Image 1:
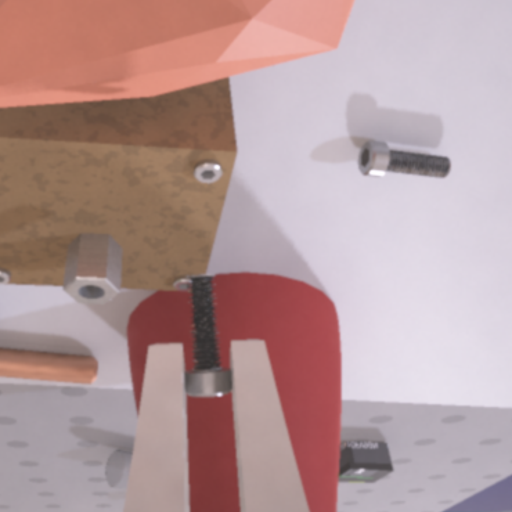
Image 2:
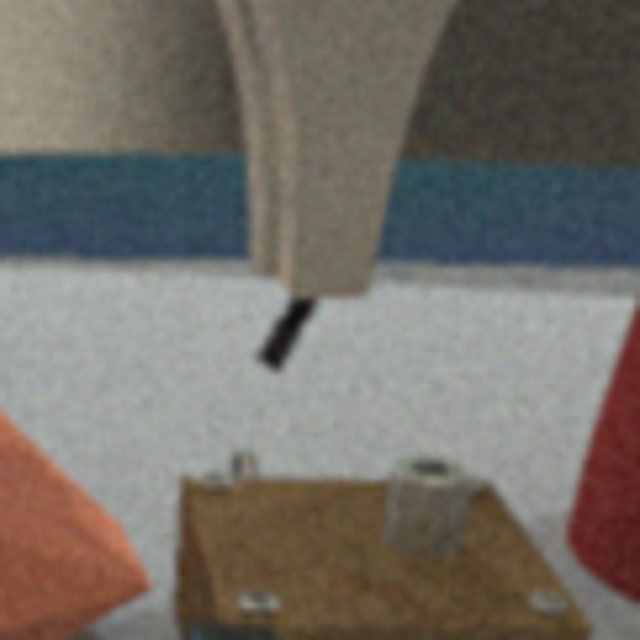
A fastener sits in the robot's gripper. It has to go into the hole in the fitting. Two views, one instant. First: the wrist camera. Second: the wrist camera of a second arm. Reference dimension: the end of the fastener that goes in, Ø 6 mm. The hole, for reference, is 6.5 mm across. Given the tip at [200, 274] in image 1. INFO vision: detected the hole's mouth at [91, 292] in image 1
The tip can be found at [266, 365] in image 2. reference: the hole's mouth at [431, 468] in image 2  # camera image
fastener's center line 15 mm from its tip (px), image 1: [206, 351]
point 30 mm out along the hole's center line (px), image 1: [80, 417]
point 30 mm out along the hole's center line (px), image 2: [449, 286]
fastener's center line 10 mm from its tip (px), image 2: [297, 314]
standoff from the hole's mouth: 0.0094 m
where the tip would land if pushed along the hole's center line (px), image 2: [262, 419]
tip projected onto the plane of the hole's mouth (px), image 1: [198, 236]
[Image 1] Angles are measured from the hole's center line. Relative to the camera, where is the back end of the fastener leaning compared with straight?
Away from the camera
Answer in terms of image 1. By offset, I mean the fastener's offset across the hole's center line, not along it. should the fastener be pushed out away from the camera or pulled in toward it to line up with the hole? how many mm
pushed out away from the camera, 23.4 mm
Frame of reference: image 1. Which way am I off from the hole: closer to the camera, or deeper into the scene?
Closer to the camera.
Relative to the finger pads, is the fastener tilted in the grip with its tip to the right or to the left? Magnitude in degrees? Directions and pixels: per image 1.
1 degree left
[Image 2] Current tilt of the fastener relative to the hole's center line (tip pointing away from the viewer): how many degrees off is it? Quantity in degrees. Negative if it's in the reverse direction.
-13
